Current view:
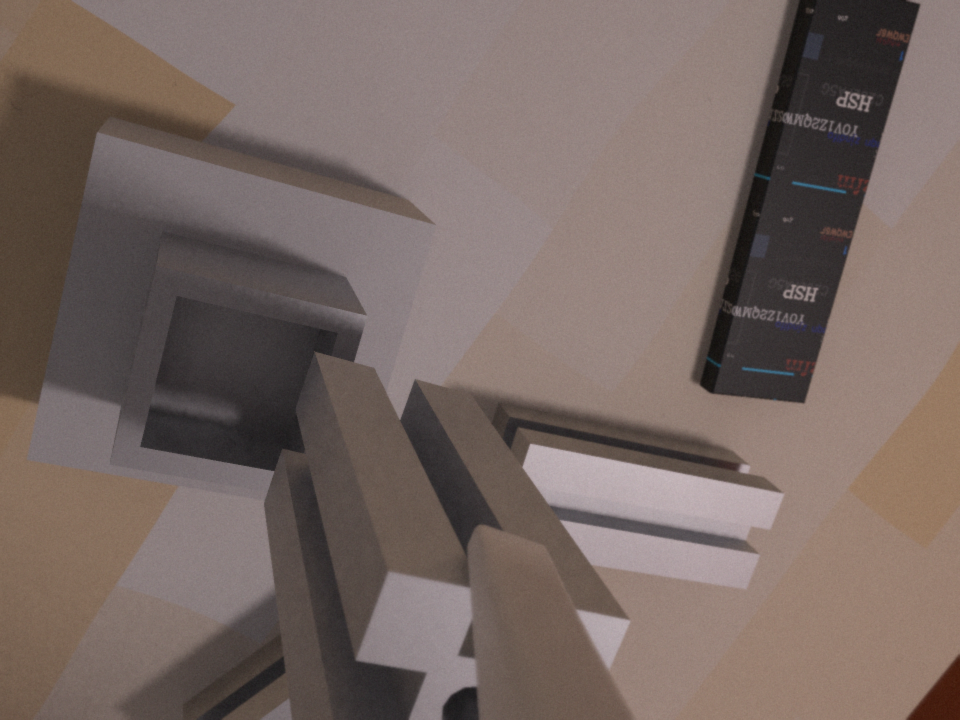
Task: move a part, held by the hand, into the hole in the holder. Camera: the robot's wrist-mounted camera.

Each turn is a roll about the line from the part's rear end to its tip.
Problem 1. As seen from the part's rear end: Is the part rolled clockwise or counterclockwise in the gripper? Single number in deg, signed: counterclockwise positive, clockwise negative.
+1
